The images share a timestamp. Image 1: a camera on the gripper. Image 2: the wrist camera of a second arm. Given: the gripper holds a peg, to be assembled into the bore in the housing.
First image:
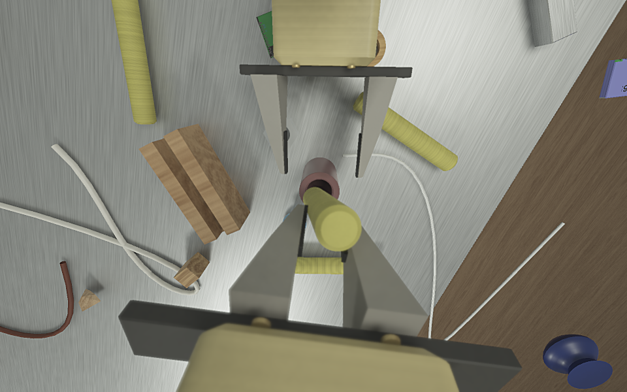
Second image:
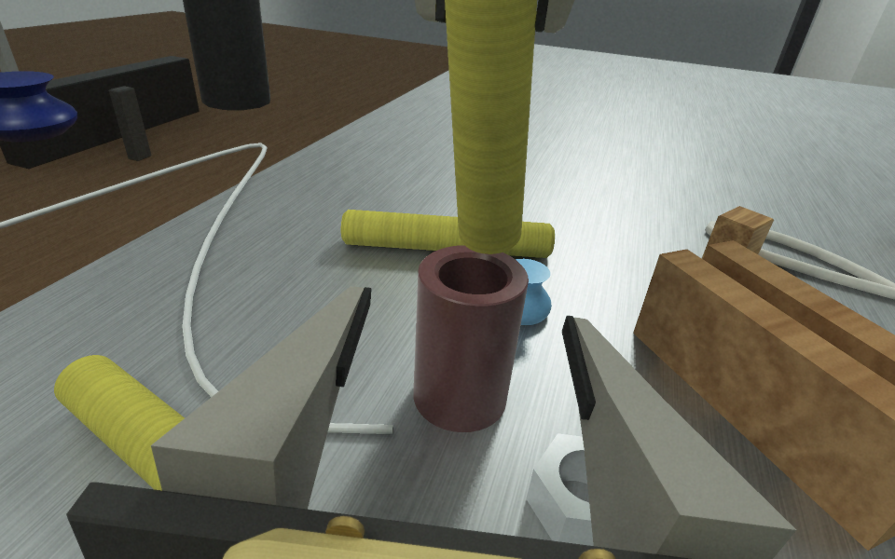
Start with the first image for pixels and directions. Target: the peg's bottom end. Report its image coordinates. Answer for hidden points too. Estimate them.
[314, 198]
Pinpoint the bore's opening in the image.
[319, 191]
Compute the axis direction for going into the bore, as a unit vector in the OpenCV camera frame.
[0.03, -0.36, 0.93]
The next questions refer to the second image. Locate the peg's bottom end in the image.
[489, 236]
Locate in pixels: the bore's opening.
[473, 272]
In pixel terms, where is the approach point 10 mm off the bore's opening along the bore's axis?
[476, 241]
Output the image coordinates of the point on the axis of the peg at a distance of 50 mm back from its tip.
[490, 59]
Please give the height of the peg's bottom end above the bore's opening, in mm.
11 mm
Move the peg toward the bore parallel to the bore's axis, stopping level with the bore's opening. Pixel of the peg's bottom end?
[485, 270]
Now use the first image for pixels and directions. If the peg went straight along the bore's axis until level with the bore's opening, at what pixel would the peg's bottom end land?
[314, 193]
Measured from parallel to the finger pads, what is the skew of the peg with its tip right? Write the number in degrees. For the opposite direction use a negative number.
-4.2
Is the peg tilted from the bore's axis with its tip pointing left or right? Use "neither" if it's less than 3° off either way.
left
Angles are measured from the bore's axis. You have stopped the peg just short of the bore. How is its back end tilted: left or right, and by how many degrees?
Right, 5.8°
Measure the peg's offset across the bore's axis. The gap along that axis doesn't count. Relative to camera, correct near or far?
Near
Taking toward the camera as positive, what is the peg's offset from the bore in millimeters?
-1 mm
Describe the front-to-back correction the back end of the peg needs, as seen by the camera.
Leaning away from the camera
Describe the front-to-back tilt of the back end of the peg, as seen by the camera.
Leaning toward the camera
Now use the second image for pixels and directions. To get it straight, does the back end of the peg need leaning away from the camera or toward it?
Away from the camera
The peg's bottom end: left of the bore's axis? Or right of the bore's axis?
right
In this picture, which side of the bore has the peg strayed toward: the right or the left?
It has strayed toward the right.
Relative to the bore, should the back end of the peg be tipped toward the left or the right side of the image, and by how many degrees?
Toward the right side, 5.1 degrees
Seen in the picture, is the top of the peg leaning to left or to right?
left
